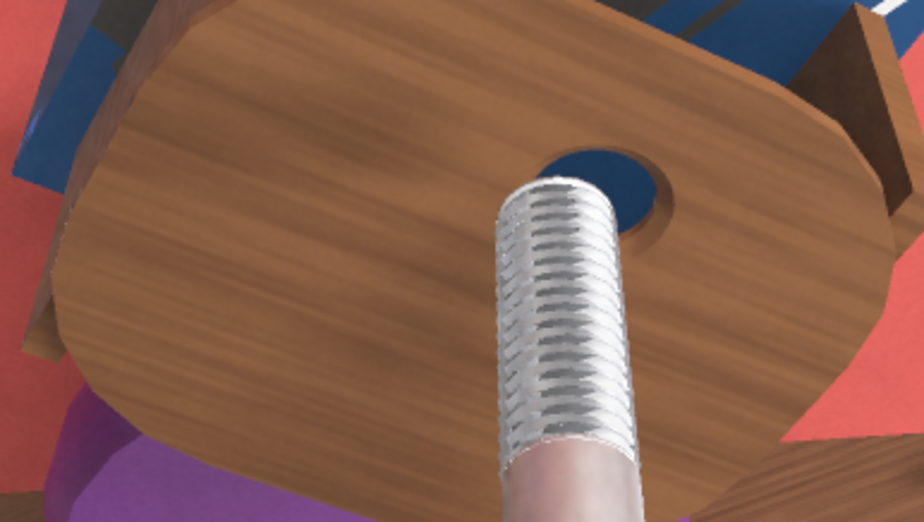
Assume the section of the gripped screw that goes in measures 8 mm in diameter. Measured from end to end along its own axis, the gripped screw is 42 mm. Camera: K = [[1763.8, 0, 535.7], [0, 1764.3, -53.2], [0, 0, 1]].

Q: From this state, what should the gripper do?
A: Shift the gripped screw 0.0026 m right and 0.0052 m away from the camera. Then slide it straight in.
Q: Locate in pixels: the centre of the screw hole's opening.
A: (593,207)
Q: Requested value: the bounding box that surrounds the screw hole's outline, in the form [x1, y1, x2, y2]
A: [528, 157, 657, 254]
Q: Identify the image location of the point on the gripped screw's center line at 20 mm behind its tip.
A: (569,466)
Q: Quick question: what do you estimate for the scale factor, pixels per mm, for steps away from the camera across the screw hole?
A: 10.7
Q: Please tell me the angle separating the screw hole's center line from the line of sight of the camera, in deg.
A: 42 degrees
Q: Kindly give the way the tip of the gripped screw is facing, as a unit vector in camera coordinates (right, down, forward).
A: [-0.03, -0.57, 0.82]
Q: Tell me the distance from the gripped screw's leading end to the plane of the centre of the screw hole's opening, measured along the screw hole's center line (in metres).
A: 0.0065 m
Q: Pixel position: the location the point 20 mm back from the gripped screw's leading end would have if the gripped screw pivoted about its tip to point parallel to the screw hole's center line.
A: (570,460)
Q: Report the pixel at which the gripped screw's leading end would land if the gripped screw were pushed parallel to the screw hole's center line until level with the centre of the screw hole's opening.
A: (551,153)
